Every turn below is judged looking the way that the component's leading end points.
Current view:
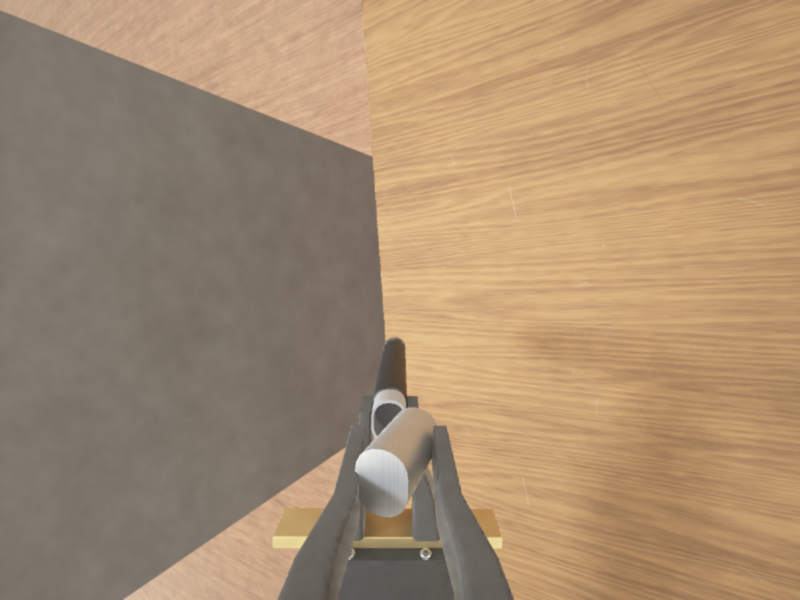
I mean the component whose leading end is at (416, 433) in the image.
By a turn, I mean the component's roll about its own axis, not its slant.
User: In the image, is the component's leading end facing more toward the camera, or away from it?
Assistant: Away

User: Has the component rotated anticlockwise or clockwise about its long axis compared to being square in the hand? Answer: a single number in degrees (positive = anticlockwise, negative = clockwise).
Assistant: 0

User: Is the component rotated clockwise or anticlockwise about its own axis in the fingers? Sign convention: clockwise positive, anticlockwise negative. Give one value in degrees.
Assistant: 0
